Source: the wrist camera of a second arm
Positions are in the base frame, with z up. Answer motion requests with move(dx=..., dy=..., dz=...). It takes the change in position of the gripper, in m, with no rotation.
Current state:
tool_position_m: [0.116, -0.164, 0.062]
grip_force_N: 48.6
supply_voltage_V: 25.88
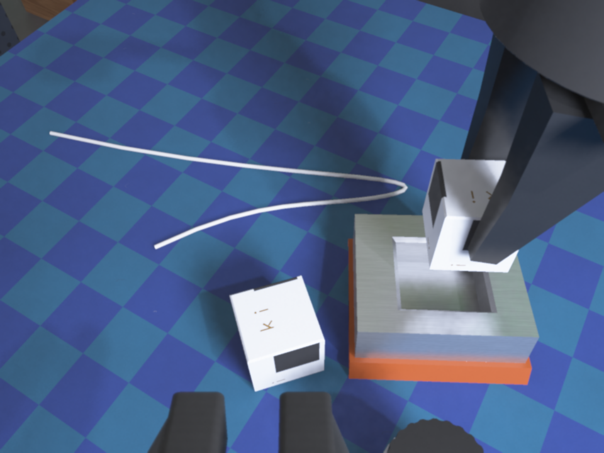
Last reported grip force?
48.6 N
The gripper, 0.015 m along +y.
move(dx=0.000, dy=0.015, dz=0.000)
